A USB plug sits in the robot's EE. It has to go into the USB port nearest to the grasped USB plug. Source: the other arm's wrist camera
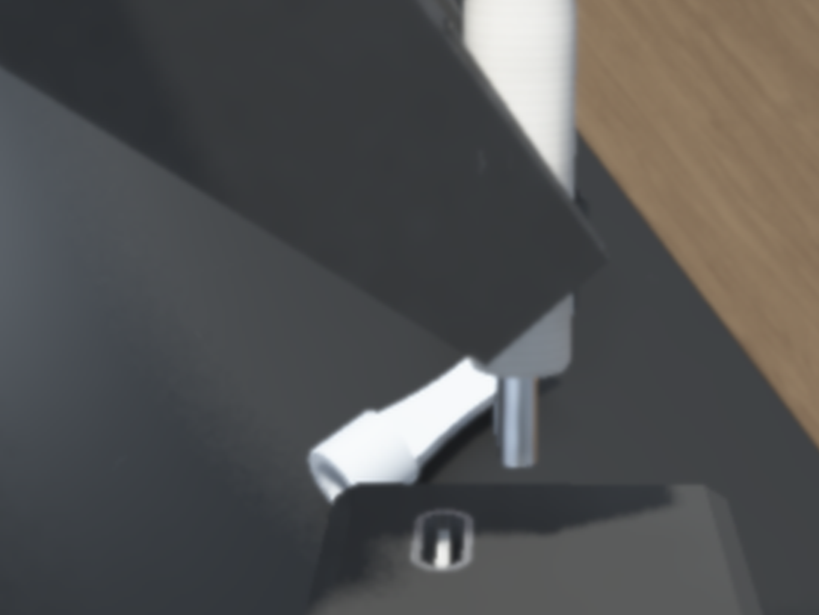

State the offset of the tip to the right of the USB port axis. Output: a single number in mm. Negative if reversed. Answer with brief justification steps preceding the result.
Tip at [515, 447], USB port at [443, 539]
Gap along the axis ≈ 7.0 mm
Pushed straight in, it lands at [514, 540]
Its miss has a component of 71.4 px right
Scale that way ≈ 14.23 px/mm
Offset = 71.4 / 14.23 = 5.0 mm
Final answer: 5.0
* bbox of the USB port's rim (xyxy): [420, 514, 464, 566]
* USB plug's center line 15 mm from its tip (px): [517, 237]
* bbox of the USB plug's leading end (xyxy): [495, 426, 536, 470]
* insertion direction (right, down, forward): [0.00, 0.96, 0.28]
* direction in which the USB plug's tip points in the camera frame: [0.00, 0.96, 0.28]
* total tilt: 0°
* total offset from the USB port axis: 5.0 mm
